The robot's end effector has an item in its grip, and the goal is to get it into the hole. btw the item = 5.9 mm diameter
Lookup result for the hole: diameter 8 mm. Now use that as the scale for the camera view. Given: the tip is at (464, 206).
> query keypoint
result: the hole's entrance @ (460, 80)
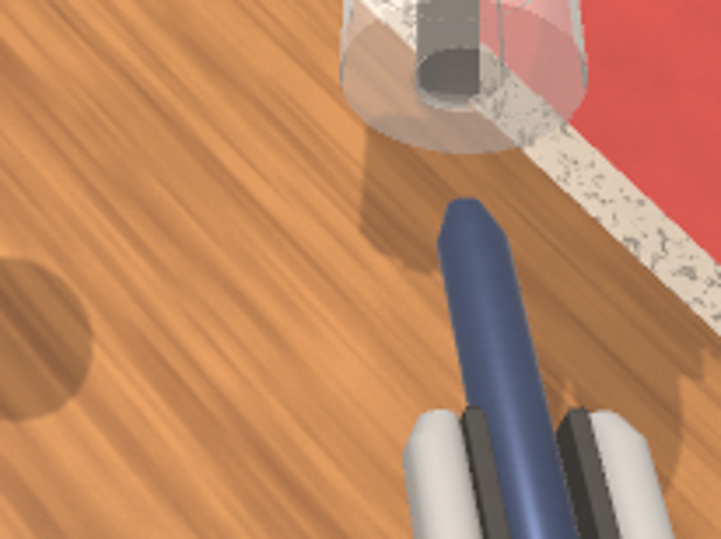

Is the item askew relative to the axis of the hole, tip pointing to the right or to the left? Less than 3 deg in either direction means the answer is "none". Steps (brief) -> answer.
Tip at (464, 206)
20 mm back along its center line: (514, 440)
If it were straight, that would be at (471, 430)
The difference has a component of 43.2 px to the right
At about 14.12 px/mm, that's 43.2 / 14.12 = 3.1 mm
Its rear end leans asin(3.1 / 20) = 9° that way, so its tip points to the left
Final answer: left
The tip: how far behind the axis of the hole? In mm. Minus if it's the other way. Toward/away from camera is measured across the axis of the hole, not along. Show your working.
Tip at (464, 206), hole at (460, 80)
Gap along the axis ≈ 13.8 mm
Pushed straight in, it lands at (460, 82)
Its miss has a component of 2.0 px away from the viewer
Scale that way ≈ 7.02 px/mm
Offset = 2.0 / 7.02 = 0.3 mm
Final answer: 0.3
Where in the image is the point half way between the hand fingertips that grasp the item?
(516, 423)
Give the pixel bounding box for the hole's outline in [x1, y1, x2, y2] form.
[416, 52, 505, 108]
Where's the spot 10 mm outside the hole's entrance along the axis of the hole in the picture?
(463, 168)
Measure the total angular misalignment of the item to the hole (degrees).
10 deg
